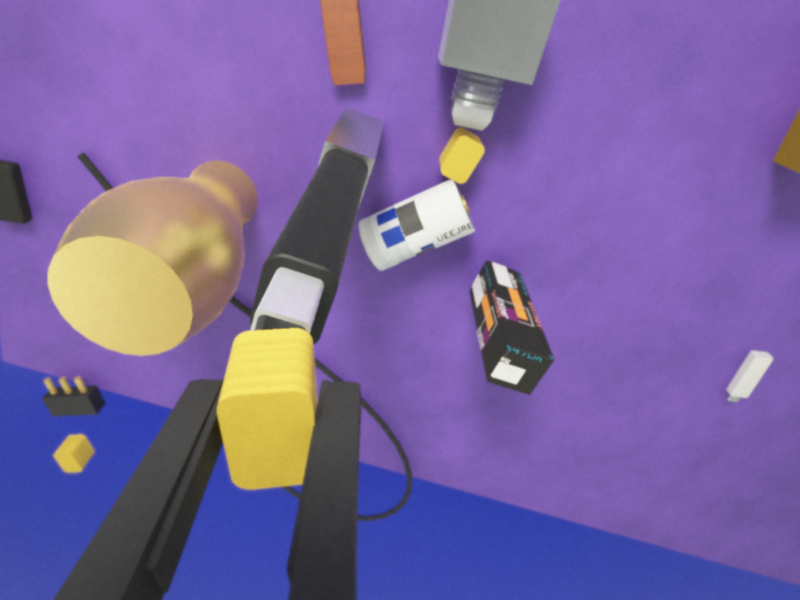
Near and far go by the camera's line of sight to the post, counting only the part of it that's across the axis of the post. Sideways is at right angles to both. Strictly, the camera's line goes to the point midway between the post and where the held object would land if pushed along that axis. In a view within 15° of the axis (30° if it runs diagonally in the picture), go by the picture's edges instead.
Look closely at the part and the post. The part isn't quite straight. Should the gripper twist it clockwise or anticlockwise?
clockwise

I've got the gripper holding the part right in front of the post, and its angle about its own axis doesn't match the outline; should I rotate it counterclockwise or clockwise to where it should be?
Rotate it 19° clockwise.

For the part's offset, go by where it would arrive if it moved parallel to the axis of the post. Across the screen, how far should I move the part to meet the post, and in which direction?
2.5 mm to the left

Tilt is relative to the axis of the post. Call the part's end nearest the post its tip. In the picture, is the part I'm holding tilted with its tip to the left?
Yes

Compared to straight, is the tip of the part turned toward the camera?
No

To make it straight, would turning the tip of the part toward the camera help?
Yes
